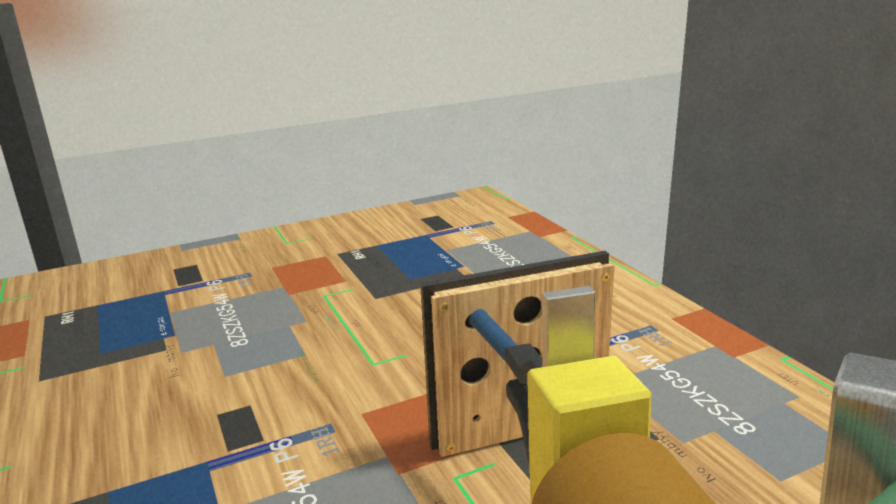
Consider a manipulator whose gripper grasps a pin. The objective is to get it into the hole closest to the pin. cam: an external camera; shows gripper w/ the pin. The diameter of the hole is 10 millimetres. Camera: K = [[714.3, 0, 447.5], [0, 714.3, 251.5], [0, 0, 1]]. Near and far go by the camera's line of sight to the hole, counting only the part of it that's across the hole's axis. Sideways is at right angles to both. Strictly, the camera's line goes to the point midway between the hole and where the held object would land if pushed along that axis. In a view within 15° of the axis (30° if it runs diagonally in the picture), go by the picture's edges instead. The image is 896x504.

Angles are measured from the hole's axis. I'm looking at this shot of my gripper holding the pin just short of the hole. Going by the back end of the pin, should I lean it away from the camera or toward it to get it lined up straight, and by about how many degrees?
Toward the camera, 13°
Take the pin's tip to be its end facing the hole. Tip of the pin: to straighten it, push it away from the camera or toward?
Away
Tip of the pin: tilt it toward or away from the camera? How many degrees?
Away, 13°
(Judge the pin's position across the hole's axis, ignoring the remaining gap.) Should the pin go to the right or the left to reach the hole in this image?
The left
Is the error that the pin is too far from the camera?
No
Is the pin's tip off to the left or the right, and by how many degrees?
The left, 4°
